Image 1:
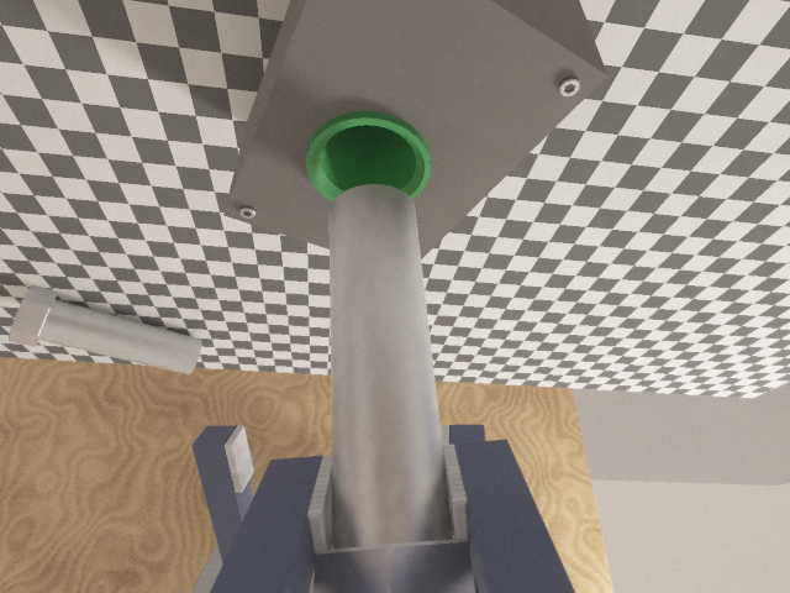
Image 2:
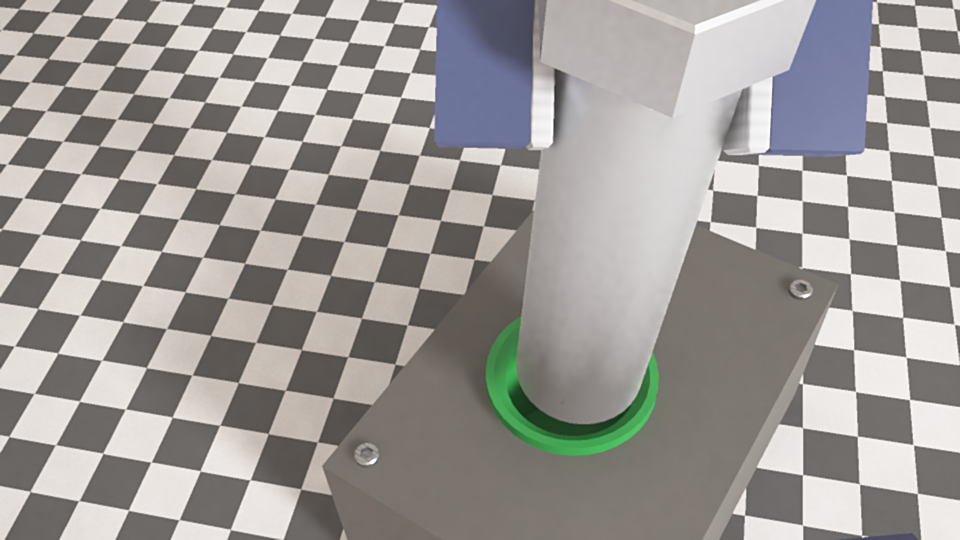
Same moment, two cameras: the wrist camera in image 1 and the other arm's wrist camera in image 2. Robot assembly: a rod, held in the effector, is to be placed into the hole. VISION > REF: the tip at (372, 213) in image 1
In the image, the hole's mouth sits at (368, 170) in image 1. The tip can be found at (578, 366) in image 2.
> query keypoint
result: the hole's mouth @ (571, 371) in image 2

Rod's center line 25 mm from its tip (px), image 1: (378, 304)
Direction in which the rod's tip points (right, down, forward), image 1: [-0.07, -0.88, 0.47]
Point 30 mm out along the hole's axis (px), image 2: (578, 262)
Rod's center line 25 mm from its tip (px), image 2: (598, 280)
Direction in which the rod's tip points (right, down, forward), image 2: [-0.03, 0.58, 0.81]
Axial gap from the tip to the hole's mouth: 9.4 mm
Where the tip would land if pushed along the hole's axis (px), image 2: (576, 397)
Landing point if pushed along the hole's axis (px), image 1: (373, 185)
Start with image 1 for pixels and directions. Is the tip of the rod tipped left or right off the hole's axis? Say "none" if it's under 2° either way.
Left
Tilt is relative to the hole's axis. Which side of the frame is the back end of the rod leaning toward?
Right
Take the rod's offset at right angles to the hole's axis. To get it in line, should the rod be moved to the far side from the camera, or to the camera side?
To the camera side, 5.1 mm.
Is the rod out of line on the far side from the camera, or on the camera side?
On the far side from the camera, 5.1 mm.
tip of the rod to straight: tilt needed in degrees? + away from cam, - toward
+3°
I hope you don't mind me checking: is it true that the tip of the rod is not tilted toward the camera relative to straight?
No
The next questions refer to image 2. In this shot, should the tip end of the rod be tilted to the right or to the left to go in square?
It should be tilted to the right.
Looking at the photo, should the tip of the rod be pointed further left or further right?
It should be pointed further right.
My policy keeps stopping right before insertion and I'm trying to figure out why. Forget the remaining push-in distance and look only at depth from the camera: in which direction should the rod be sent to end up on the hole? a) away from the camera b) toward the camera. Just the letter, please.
a
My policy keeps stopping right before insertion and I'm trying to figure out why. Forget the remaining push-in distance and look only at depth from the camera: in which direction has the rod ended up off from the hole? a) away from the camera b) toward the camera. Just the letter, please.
b
